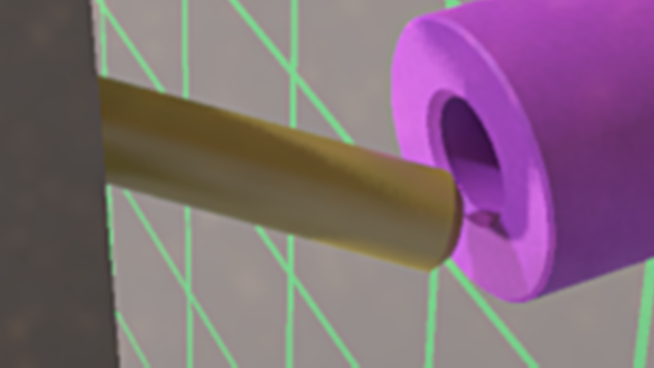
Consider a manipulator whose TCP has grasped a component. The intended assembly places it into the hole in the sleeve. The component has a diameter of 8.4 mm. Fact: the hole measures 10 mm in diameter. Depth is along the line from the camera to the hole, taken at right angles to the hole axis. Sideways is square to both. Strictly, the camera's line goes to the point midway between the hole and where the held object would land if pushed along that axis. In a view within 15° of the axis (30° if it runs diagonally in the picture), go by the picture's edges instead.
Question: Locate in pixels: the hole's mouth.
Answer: [464, 157]
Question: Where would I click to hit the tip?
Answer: [451, 224]
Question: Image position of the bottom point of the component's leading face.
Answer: [446, 260]
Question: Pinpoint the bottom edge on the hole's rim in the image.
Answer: [486, 217]
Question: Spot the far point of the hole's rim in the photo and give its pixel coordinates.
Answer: [439, 166]
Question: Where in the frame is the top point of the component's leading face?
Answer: [456, 189]
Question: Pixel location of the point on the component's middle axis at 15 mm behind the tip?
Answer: [276, 177]
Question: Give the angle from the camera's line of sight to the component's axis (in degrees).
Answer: 72
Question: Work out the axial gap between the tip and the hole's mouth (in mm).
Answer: 3.0
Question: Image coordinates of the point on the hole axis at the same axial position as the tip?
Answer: [432, 167]
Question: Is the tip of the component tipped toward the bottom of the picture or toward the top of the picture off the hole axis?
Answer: down
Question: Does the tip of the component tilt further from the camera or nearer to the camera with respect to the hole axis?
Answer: nearer
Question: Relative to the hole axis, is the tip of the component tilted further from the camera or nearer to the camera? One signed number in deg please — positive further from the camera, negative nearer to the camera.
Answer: -5
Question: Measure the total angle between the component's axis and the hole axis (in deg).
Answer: 31
